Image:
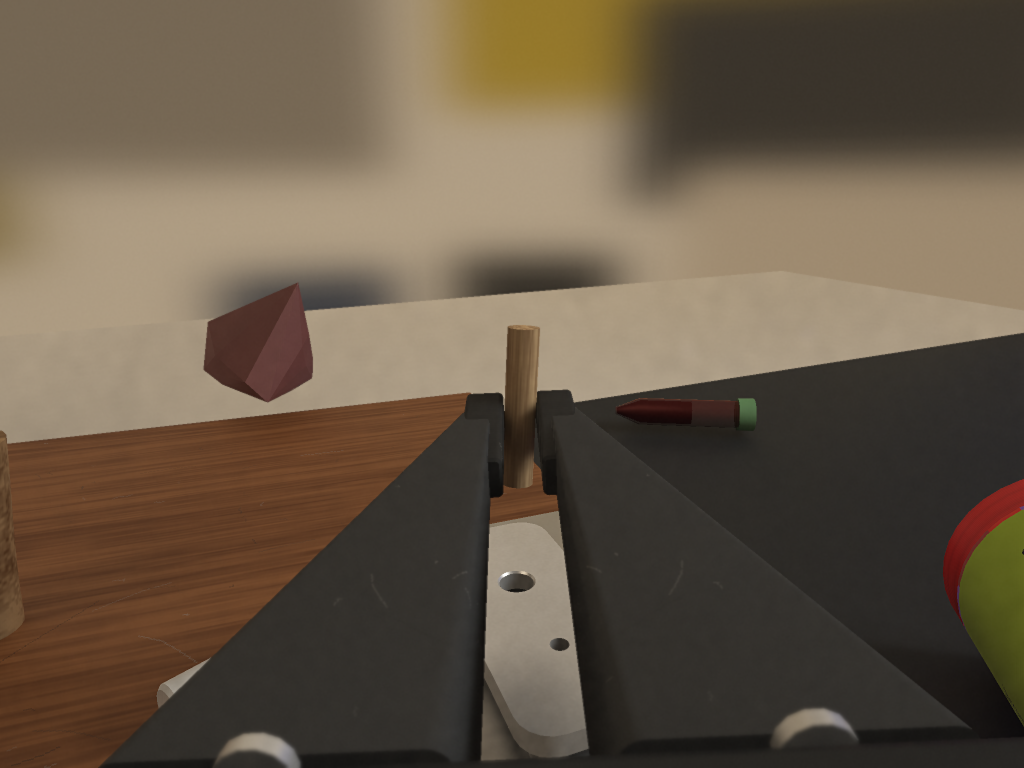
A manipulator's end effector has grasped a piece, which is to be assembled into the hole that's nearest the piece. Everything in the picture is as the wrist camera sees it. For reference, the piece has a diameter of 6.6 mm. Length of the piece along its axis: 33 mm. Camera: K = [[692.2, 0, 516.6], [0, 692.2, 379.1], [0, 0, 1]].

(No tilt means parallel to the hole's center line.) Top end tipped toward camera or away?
away

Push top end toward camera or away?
toward

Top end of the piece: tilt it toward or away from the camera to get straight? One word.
toward

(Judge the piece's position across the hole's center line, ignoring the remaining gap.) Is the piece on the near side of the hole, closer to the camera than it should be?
No

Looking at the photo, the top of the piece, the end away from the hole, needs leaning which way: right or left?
left
